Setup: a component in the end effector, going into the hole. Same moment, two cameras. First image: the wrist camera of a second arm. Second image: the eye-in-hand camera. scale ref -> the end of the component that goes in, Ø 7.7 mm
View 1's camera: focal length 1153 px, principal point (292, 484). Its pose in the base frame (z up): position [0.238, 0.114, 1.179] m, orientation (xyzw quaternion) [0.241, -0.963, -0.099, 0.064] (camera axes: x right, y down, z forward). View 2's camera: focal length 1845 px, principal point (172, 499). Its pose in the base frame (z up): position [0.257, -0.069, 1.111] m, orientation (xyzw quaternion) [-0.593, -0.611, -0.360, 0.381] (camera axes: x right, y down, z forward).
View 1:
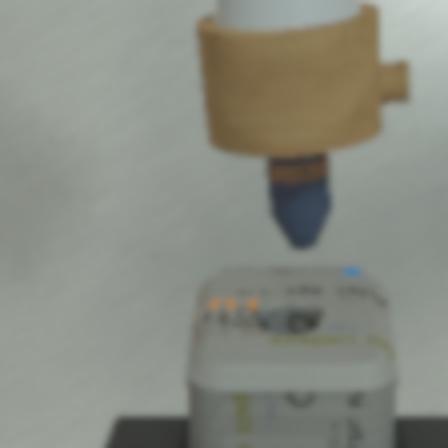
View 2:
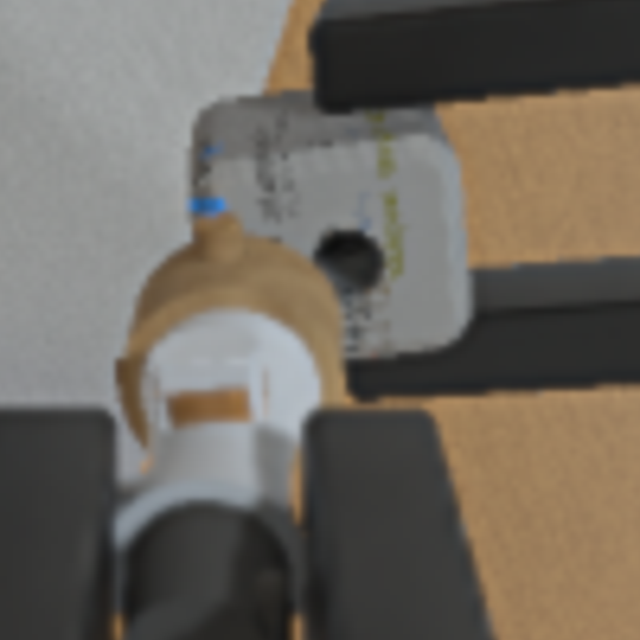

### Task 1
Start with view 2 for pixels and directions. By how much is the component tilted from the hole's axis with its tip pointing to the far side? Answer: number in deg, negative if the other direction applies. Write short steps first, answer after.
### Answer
Tip at (245, 275)
50 mm back along its center line: (214, 514)
If it were straight, that would be at (254, 470)
The difference has a component of 40.1 px to the far side
At about 10.84 px/mm, that's 40.1 / 10.84 = 3.7 mm
Its rear end leans asin(3.7 / 50) = 4° that way, so its tip points to the near side
=> -4
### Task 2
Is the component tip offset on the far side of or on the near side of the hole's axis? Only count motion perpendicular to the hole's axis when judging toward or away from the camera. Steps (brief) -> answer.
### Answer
View 2: tip at (245, 275), hole at (347, 264)
View 1: tip at (303, 245), hole at (288, 319)
Let g be the gap along the axis, d the offset away from view 2's camera, and s the offset to the right in view 2
s ≈ -11.2 mm
In view 2 it looks -1.2 mm out along the axis: 0.32 g + 0.94 d + 0.08 s = -1.2
In view 1 it looks 9.2 mm out along the axis: 0.89 g - 0.46 s = 9.2
Solving: g = 4.5 mm, d = -1.9 mm
=> near side
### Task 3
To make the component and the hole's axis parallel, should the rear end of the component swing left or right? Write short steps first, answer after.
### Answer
Tip at (245, 275)
50 mm back along its center line: (214, 514)
If it were straight, that would be at (254, 470)
The difference has a component of 46.4 px left
At about 11.97 px/mm, that's 46.4 / 11.97 = 3.9 mm
Its rear end leans asin(3.9 / 50) = 4° that way, so its tip points right
=> right
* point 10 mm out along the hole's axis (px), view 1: (288, 241)
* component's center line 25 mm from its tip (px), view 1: (288, 36)
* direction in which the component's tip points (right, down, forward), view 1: [0.07, 0.85, 0.51]
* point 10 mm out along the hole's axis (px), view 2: (354, 294)
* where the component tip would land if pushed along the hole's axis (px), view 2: (244, 261)
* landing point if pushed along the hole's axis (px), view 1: (303, 278)
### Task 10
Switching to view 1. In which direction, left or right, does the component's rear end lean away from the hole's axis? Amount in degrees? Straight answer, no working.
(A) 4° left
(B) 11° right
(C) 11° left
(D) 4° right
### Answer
A
